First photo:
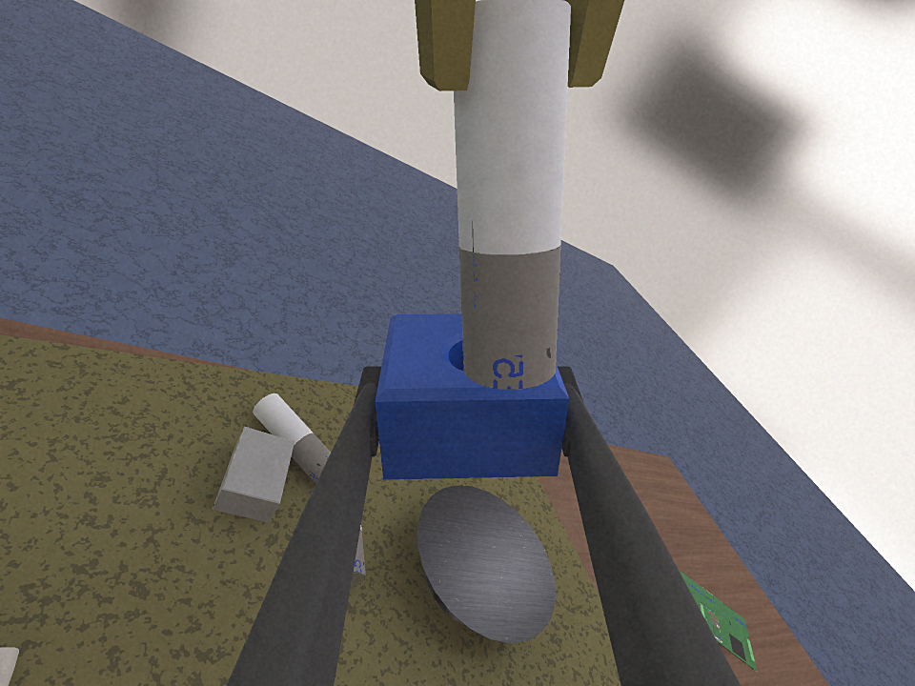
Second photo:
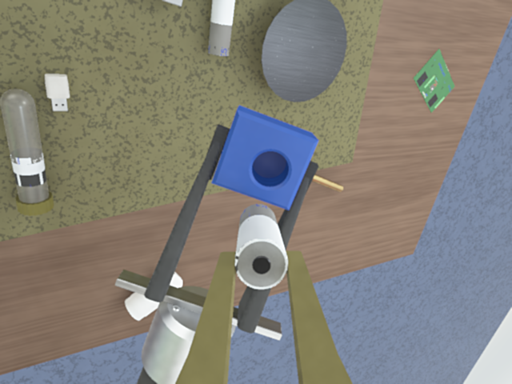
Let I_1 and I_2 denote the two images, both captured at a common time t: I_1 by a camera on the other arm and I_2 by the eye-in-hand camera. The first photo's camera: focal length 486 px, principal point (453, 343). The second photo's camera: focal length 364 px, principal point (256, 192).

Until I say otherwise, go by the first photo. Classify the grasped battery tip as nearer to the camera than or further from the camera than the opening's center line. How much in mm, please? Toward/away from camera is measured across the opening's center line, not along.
Nearer, 27.9 mm

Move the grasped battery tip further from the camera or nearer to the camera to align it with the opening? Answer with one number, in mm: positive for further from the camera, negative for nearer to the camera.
27.9

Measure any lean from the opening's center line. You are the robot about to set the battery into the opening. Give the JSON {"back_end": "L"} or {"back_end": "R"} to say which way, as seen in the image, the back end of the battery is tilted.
{"back_end": "L"}

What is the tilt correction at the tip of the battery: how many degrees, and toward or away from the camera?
8° away from the camera

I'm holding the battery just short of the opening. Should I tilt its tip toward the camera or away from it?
Away from the camera.
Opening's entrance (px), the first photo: (485, 350)
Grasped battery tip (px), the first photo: (509, 369)
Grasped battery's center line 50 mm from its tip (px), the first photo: (509, 134)
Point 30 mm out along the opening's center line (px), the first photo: (489, 253)
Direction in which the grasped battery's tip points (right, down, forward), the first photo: [0.04, 0.93, 0.38]
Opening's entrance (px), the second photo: (270, 170)
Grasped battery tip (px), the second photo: (257, 221)
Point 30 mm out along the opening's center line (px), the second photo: (272, 185)
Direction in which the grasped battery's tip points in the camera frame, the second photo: [-0.02, -0.16, 0.99]
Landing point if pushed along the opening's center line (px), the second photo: (257, 213)
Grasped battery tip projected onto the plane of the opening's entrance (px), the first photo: (506, 411)

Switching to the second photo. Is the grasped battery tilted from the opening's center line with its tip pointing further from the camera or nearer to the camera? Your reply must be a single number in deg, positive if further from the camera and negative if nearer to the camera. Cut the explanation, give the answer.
9

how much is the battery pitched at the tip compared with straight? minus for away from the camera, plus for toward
-9°

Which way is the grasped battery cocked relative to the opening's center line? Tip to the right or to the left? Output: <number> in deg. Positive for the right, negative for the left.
-2
